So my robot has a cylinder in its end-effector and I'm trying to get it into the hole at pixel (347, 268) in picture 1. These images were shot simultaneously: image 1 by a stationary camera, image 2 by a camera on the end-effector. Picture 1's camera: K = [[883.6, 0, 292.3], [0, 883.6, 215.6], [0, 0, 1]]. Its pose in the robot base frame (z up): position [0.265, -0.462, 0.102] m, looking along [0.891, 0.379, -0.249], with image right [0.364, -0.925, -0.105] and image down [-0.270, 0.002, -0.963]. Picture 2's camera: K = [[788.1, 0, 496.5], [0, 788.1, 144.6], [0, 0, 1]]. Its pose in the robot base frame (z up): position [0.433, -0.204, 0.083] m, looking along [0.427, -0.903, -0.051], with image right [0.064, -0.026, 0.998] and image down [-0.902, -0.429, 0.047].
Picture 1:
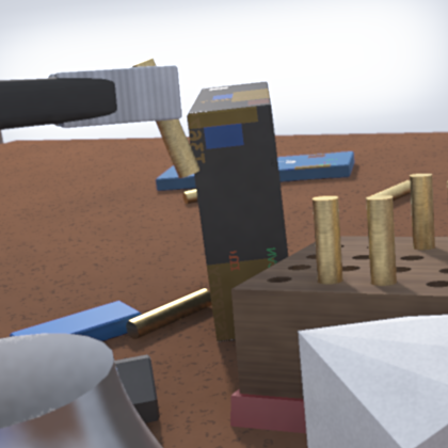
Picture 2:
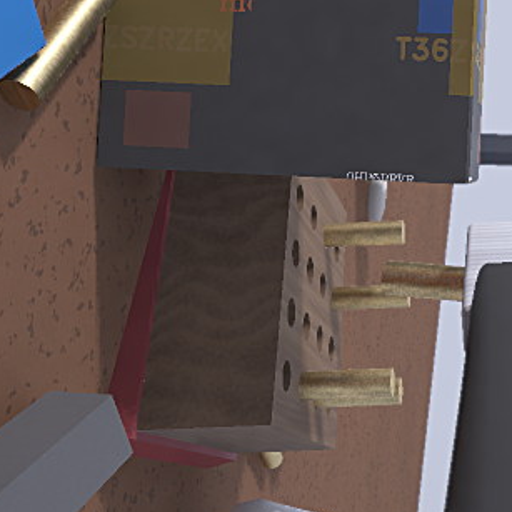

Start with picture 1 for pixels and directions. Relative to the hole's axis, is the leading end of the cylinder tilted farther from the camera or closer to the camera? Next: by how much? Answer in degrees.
farther, 5 degrees

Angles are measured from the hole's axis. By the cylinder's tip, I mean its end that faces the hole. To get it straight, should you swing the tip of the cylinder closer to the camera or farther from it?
closer

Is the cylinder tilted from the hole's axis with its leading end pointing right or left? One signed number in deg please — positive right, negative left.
+17

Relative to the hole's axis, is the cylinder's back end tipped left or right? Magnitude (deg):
left, 17 degrees

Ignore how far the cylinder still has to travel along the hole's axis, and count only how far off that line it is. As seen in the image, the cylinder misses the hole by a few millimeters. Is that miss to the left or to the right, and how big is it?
To the left, 40 mm

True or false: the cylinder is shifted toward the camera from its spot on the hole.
False
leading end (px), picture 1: [189, 173]
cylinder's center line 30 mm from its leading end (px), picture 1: [145, 69]
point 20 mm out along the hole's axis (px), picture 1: [343, 192]
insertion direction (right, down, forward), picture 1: [0.07, 0.99, 0.16]
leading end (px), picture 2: [388, 277]
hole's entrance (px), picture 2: [306, 326]
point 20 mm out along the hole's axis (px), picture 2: [391, 322]
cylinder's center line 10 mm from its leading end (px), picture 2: [439, 281]
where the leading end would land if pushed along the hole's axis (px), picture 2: [248, 283]
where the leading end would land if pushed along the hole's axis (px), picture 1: [197, 266]
